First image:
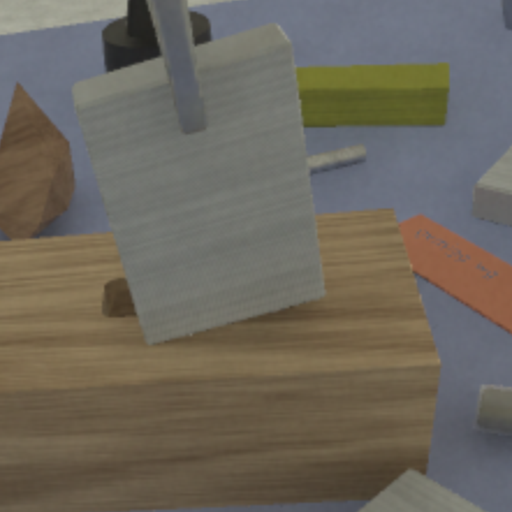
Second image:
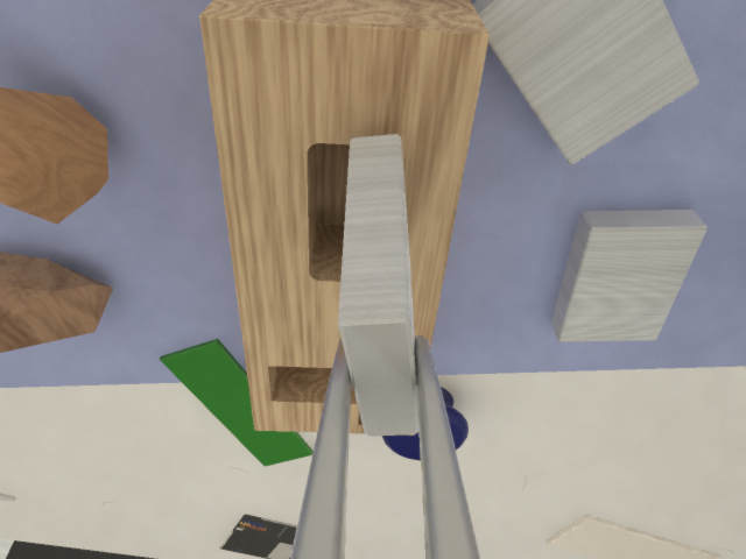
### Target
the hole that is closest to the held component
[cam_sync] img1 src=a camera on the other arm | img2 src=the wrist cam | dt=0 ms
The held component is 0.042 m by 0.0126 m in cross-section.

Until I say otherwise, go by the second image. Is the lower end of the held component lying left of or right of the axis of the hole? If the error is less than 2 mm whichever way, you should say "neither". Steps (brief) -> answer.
Leading end at [382, 201], hole at [337, 219]
Gap along the axis ≈ 2.7 mm
Pushed straight in, it lands at [382, 196]
Its miss has a component of 44.3 px right
Scale that way ≈ 3.58 px/mm
Offset = 44.3 / 3.58 = 12.4 mm
Answer: right
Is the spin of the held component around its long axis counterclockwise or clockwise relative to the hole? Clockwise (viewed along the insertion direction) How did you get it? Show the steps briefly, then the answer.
Across its leading end, its midline runs from [362, 203] to [402, 200]
Matched to the hole, that would run from [362, 200] to [402, 202]
So it's rolled about 9° counterclockwise
Answer: counterclockwise
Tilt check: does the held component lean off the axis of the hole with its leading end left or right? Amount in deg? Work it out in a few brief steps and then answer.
Leading end at [382, 201]
50 mm back along its center line: [383, 353]
If it were straight, that would be at [387, 333]
The difference has a component of 2.0 px left
At about 4.89 px/mm, that's 2.0 / 4.89 = 0.4 mm
Its back end leans asin(0.4 / 50) = 0° that way
Answer: 0°
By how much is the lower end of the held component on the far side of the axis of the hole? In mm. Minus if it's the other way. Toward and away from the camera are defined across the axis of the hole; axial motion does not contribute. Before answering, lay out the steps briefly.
The second image: leading end at [382, 201], hole at [337, 219]
The first image: leading end at [231, 308], hole at [196, 291]
Let g be the gap along the axis, d the offset away from the second image's camera, and s the offset to the right in the second image
s ≈ 12.4 mm
In the second image it looks -5.9 mm out along the axis: 0.55 g + 0.83 d - 0.06 s = -5.9
In the first image it looks -4.9 mm out along the axis: 0.82 g + 0.01 d - 0.56 s = -4.9
Solving: g = 2.6 mm, d = -7.9 mm
Answer: -7.9
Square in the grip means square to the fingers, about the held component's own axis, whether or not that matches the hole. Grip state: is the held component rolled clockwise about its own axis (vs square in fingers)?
no
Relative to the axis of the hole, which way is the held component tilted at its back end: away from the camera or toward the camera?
away
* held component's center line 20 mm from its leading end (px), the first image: [214, 234]
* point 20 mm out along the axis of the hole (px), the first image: [189, 218]
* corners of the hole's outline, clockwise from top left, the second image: [306, 142], [371, 146], [363, 282], [309, 280]
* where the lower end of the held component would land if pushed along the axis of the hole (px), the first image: [231, 318]
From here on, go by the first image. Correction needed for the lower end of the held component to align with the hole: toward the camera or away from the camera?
away
